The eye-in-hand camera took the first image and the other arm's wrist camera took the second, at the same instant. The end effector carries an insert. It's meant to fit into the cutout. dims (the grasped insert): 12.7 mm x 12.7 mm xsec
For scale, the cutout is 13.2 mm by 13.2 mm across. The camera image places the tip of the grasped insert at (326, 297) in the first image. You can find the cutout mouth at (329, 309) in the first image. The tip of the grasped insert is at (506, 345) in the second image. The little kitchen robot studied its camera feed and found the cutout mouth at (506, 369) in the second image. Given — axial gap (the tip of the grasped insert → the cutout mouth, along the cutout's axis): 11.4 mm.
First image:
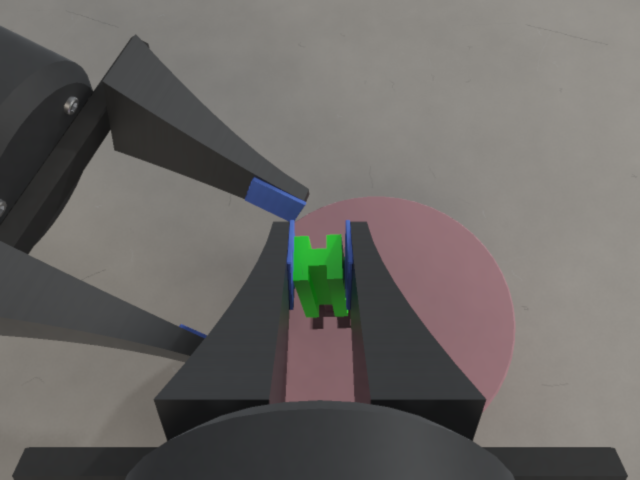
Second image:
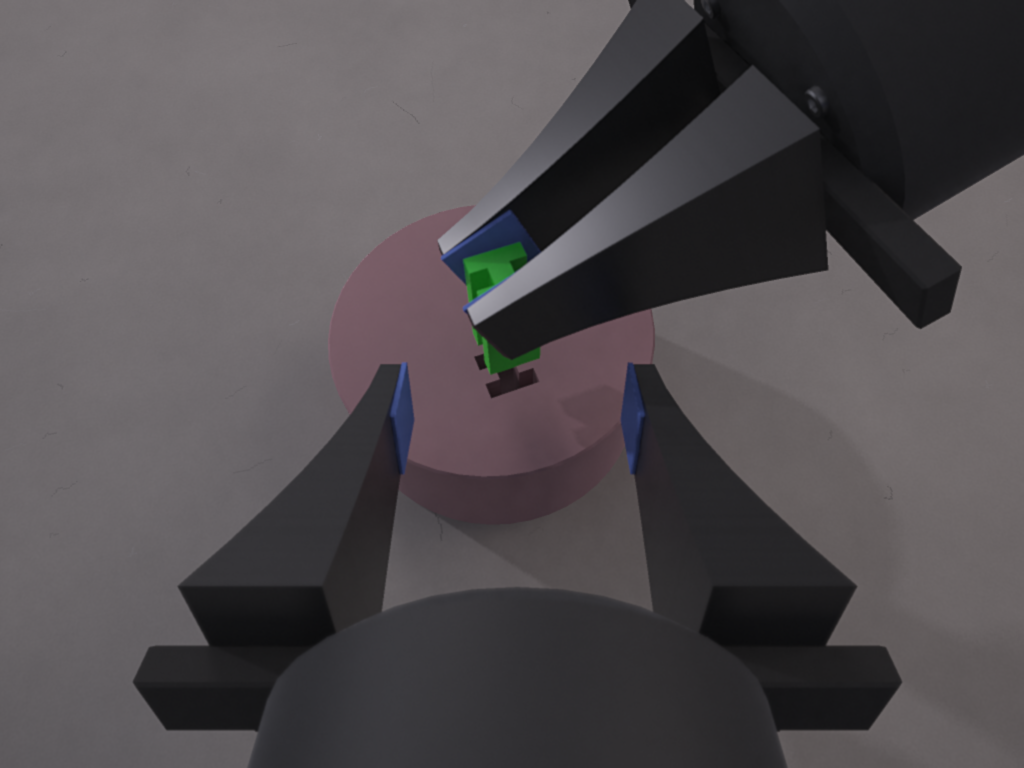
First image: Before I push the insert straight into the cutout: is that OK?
Yes. It's lined up and straight, so guide it straight in.
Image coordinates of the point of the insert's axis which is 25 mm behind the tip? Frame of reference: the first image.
(318, 262)
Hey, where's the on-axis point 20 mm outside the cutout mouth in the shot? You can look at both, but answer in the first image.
(324, 285)
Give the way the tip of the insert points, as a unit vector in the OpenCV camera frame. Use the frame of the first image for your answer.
[0.10, 0.46, 0.88]
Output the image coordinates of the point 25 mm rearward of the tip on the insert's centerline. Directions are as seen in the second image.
(502, 282)
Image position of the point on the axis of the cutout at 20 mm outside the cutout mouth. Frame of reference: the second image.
(504, 326)
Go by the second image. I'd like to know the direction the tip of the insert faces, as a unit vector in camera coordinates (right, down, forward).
[0.01, 0.47, 0.88]
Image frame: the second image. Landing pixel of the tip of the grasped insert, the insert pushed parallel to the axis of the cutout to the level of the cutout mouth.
(507, 368)
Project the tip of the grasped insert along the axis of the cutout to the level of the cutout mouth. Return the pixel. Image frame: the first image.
(329, 309)
